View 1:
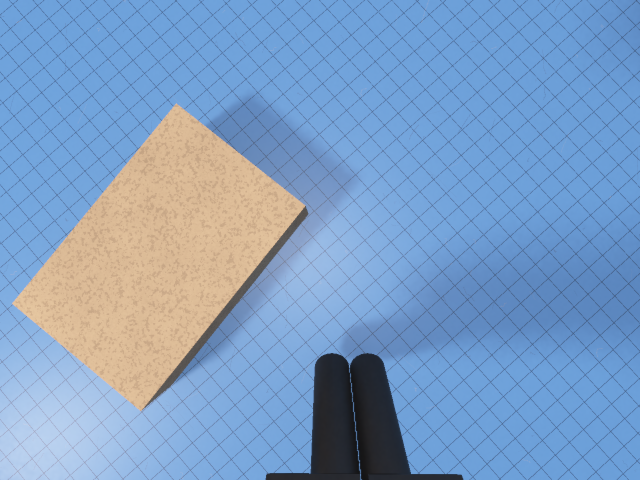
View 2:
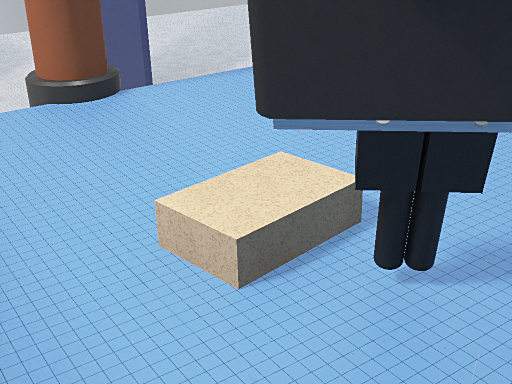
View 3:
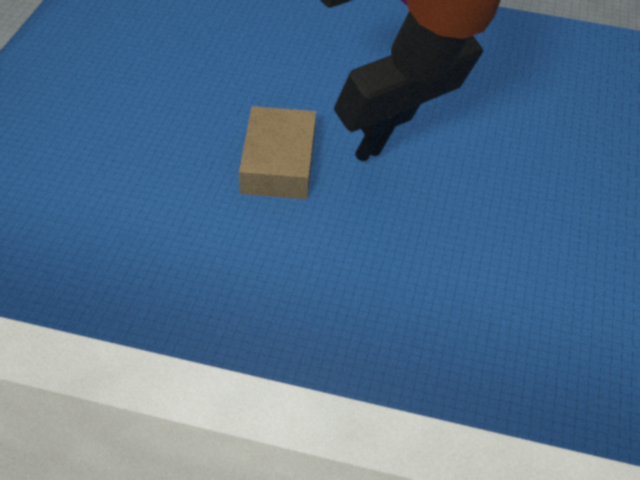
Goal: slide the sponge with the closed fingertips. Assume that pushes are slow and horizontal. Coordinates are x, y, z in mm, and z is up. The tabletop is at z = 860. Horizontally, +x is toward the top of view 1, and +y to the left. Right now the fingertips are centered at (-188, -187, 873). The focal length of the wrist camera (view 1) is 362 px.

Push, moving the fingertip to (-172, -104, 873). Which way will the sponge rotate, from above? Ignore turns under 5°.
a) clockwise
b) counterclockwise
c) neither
a

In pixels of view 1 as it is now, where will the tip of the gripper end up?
(143, 327)
